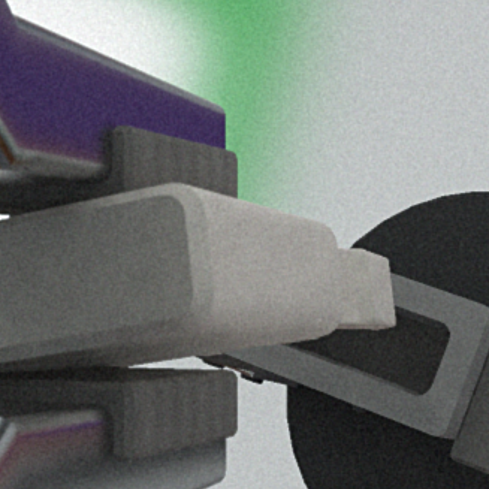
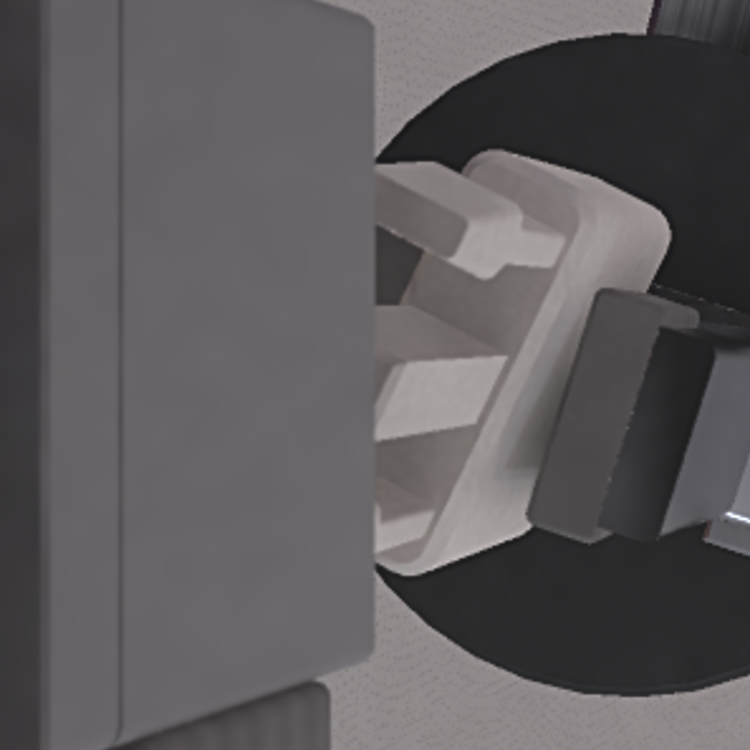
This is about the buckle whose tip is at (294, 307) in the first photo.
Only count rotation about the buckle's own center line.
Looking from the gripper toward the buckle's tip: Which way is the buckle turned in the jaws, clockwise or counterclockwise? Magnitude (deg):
9° counterclockwise
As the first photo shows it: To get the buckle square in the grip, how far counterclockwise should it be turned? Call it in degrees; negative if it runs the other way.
-9
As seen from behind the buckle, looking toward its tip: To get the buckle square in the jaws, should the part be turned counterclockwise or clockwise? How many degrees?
9° clockwise
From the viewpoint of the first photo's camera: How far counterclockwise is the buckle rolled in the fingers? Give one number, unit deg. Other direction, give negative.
9
